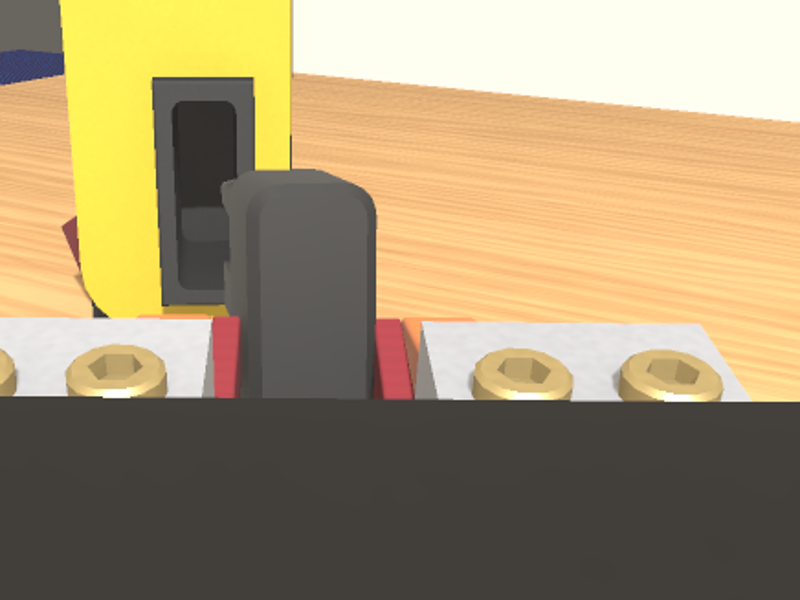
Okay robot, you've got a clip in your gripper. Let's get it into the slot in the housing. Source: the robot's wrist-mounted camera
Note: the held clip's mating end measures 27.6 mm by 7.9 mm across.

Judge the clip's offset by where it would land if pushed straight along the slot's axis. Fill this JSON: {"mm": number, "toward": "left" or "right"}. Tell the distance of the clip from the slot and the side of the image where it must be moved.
{"mm": 6, "toward": "left"}

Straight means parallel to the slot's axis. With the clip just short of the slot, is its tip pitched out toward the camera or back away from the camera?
Back away from the camera

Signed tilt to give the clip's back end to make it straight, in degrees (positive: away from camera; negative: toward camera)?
+9°

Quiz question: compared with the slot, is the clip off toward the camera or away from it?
Away from it

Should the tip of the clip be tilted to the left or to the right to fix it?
The tip should be tilted to the right.
